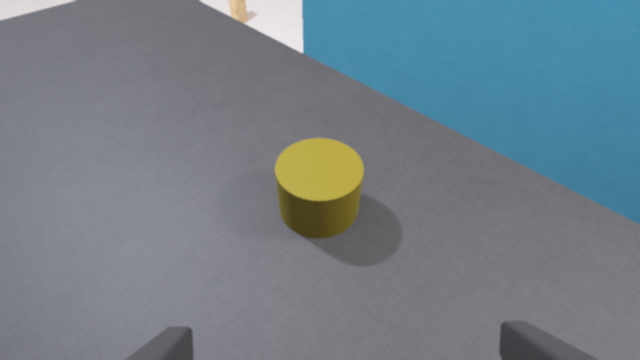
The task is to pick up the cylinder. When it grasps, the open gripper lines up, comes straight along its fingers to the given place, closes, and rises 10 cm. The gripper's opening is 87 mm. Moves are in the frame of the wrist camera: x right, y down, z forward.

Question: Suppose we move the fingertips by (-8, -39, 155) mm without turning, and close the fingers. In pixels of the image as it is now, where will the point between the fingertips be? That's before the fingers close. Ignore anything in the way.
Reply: (319, 190)

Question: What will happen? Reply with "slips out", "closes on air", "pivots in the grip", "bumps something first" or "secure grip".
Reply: secure grip
